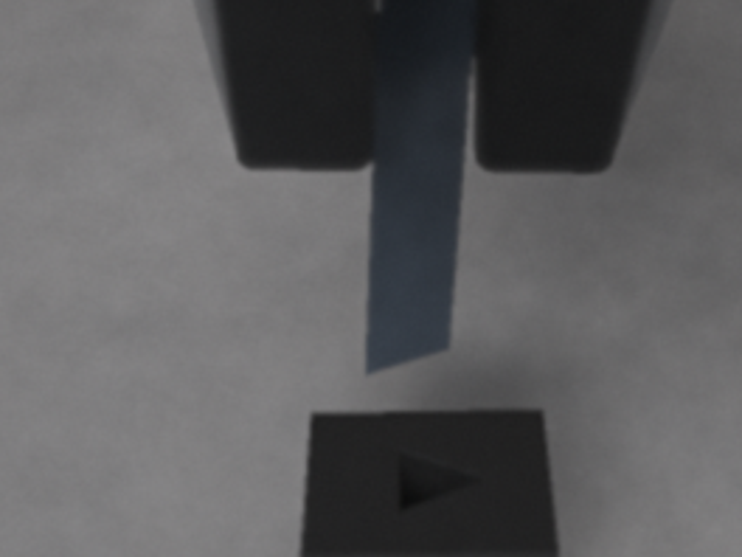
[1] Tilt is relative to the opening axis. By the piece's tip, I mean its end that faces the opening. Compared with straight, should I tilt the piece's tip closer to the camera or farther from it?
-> Closer to the camera.

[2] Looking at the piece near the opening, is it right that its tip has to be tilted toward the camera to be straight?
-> Yes

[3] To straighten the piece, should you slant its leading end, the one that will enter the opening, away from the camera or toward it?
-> toward

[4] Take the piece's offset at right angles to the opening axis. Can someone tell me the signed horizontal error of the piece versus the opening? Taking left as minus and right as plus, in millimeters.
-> -2.5 mm

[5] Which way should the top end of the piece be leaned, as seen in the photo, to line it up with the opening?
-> Left
